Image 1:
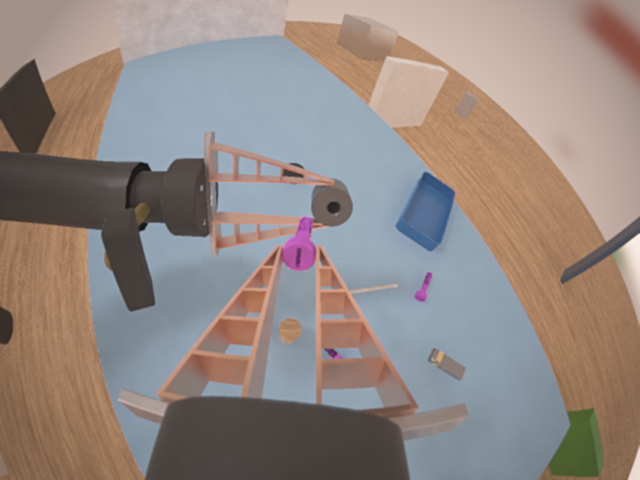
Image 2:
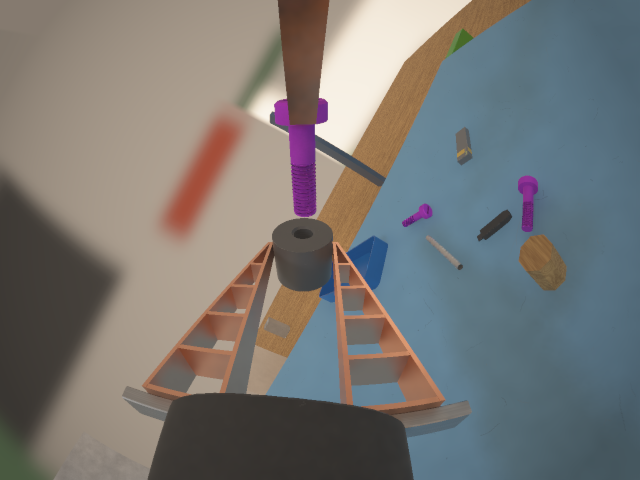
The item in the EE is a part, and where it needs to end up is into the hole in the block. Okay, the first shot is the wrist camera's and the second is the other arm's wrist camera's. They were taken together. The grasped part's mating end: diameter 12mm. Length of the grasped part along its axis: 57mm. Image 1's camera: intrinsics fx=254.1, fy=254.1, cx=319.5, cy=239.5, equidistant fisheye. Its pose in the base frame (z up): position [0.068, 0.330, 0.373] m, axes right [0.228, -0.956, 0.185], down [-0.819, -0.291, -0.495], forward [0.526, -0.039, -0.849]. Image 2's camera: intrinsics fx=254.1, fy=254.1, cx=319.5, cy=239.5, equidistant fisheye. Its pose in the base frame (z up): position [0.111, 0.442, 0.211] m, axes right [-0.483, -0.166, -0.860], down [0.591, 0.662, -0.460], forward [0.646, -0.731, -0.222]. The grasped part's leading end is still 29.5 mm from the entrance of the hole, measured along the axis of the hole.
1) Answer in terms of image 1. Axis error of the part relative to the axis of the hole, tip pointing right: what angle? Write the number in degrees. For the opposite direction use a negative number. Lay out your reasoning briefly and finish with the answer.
Tip at [306, 222]
50 mm back along its center line: [299, 252]
If it were straight, that would be at [303, 253]
The difference has a component of 3.8 px left
At about 1.47 px/mm, that's 3.8 / 1.47 = 2.6 mm
Its rear end leans asin(2.6 / 50) = 3° that way, so its tip points right
Final answer: 3
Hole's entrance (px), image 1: [333, 208]
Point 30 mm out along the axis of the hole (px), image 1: [335, 221]
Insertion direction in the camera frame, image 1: [-0.01, -0.49, 0.87]
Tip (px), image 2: [305, 211]
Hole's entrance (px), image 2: [303, 232]
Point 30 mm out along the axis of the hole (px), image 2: [301, 190]
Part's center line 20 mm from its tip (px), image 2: [303, 176]
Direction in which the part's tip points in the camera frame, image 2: [0.01, 0.78, 0.62]
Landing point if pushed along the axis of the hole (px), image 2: [306, 255]
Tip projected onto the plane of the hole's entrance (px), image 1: [307, 209]
